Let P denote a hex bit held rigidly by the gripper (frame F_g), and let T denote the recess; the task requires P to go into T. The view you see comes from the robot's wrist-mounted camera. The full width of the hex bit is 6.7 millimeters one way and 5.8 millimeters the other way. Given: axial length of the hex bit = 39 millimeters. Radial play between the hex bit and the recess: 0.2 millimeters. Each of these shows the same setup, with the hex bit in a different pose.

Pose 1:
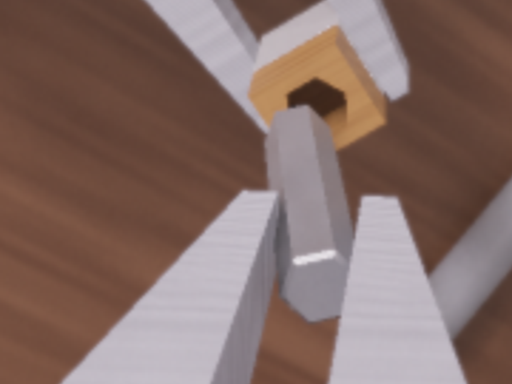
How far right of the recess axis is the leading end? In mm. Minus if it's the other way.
-2
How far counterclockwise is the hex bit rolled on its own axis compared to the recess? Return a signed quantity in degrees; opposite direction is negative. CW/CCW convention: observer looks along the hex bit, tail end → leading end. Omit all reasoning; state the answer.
-20
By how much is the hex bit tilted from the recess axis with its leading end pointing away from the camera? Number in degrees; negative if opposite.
1
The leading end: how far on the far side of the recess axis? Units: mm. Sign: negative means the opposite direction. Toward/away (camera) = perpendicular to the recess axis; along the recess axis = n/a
1
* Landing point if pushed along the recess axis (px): (299, 118)
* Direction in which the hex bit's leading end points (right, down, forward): [-0.19, -0.38, 0.91]
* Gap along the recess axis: 5 mm

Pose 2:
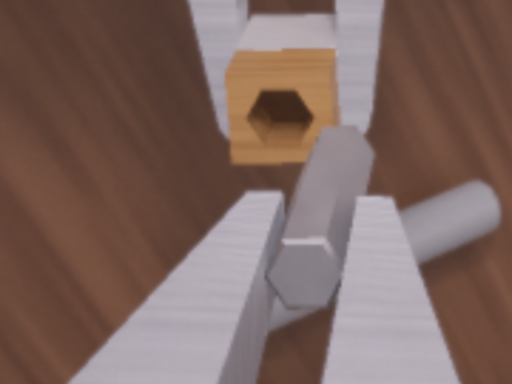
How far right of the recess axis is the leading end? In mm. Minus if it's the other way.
7
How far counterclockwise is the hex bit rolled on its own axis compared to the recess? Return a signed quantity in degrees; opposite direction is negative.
0
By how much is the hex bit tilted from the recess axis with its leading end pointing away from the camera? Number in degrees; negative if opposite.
5
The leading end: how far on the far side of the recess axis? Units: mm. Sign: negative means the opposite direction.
1
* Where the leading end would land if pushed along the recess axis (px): (344, 140)
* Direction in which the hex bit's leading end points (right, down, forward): [-0.05, -0.30, 0.95]
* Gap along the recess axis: 4 mm

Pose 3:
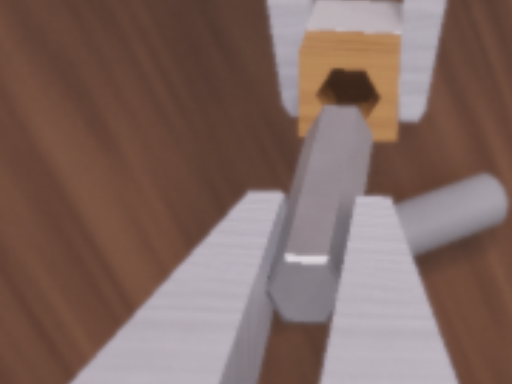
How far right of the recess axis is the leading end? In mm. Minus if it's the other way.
0
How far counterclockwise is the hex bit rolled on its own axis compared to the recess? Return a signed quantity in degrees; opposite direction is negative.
0
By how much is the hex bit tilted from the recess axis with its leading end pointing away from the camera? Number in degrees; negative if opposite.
0
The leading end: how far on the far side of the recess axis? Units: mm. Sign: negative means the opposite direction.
0
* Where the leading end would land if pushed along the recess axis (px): (348, 96)
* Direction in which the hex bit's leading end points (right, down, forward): [-0.05, -0.39, 0.92]
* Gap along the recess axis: 12 mm

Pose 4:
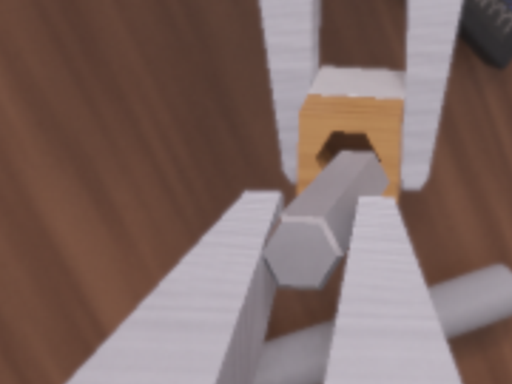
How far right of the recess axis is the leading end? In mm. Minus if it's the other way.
2
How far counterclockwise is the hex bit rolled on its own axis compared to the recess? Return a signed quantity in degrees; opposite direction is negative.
0
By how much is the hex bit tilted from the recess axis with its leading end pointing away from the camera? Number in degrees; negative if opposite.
6
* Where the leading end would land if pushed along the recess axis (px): (362, 160)
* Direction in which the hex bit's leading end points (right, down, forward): [0.00, -0.19, 0.98]
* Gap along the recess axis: 8 mm
